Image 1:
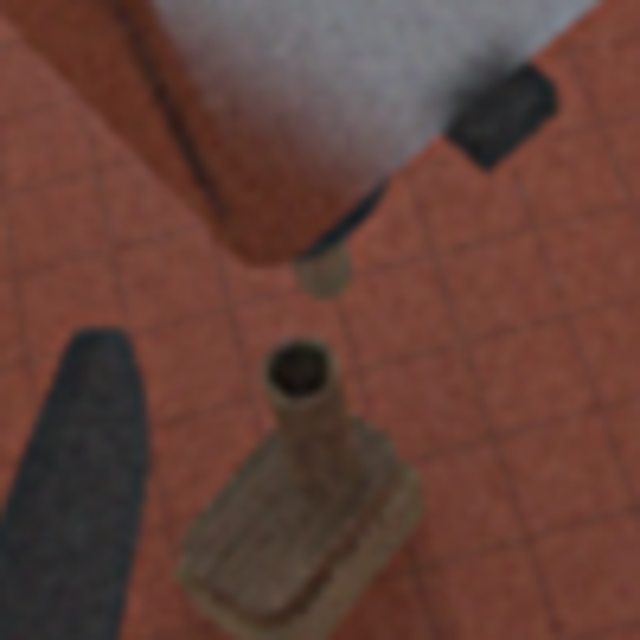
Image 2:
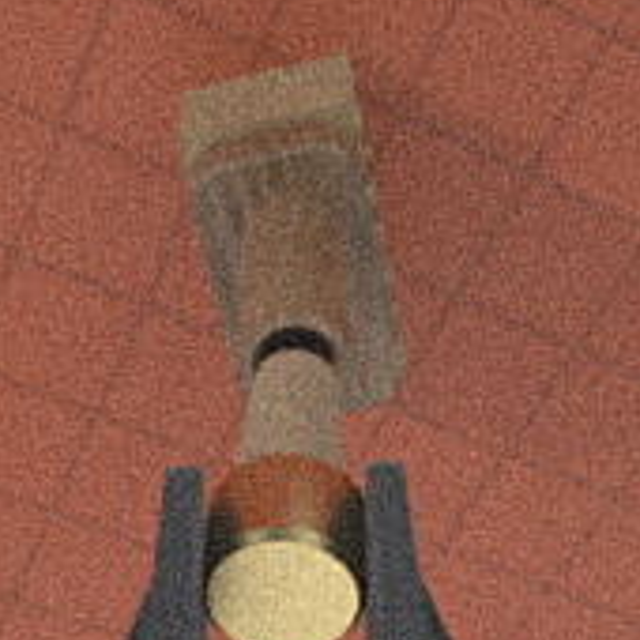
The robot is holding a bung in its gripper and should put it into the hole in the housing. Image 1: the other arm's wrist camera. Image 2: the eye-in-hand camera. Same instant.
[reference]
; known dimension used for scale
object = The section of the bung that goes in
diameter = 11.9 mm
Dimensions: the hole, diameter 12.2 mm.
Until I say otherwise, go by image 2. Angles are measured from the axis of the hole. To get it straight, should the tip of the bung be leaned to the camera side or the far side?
Lean it 3° to the far side.
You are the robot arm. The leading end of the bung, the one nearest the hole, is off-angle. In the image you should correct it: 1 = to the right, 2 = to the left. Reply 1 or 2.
2
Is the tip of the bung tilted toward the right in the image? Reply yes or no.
yes
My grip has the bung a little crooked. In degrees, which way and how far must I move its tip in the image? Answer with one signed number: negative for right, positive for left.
3°
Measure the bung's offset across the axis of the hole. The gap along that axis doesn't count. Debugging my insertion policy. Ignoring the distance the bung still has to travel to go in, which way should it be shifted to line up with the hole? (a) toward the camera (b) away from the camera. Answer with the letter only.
b
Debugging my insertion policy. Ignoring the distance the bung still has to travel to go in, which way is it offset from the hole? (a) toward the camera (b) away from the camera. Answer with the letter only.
a
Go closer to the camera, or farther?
Farther.
